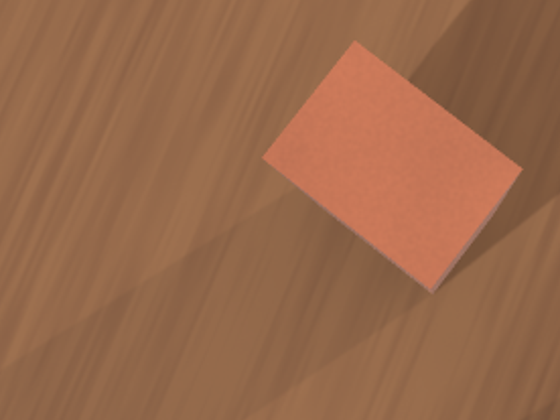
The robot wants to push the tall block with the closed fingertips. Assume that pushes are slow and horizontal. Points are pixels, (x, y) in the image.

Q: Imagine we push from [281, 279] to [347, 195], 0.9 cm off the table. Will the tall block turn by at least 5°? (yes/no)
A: yes
